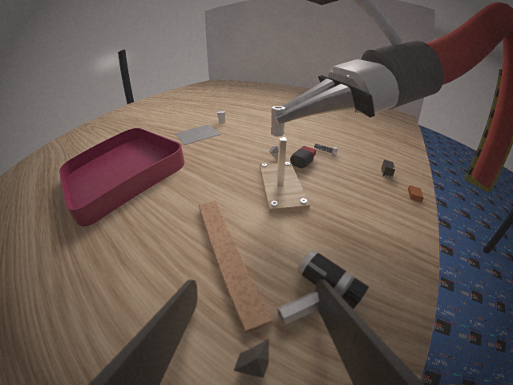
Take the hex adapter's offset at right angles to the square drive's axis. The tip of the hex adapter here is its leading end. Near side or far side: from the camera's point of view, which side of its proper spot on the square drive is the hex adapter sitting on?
Far side

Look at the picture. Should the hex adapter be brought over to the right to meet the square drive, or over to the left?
right

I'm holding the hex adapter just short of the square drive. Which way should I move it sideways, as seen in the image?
Right.
